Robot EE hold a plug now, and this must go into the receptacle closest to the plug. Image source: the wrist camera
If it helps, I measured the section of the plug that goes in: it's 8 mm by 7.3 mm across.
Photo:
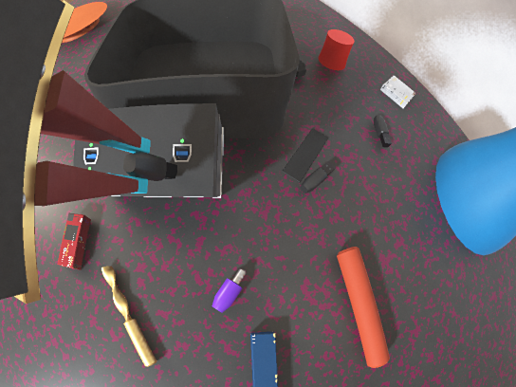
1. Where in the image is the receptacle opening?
[181, 153]

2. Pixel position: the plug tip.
[171, 172]

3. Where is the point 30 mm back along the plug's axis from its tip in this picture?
[135, 164]

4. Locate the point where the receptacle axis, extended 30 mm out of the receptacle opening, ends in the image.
[168, 142]

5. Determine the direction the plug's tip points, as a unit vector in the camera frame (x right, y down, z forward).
[0.27, -0.01, 0.96]

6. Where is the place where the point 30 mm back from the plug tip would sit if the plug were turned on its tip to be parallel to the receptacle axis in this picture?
[154, 166]

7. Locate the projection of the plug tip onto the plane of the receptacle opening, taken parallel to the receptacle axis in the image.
[172, 172]

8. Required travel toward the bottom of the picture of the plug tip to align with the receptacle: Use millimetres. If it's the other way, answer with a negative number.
-10.6

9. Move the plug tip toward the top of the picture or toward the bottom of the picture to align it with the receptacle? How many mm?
up, 10.6 mm

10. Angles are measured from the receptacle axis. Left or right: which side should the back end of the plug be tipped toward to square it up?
Right

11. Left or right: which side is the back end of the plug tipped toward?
Left

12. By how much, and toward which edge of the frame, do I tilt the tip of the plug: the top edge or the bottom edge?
3° toward the top edge

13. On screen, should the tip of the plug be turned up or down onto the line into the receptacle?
up
